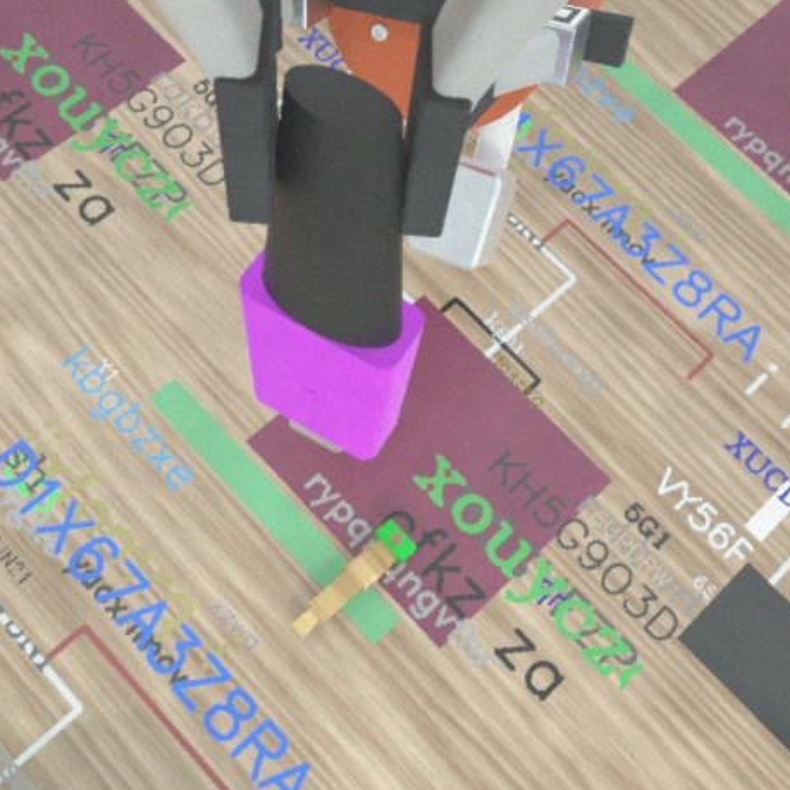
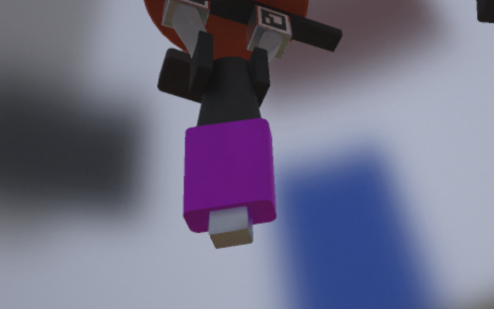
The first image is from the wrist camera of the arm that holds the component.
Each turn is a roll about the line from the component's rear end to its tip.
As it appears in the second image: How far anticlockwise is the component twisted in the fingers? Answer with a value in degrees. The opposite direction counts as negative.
+29
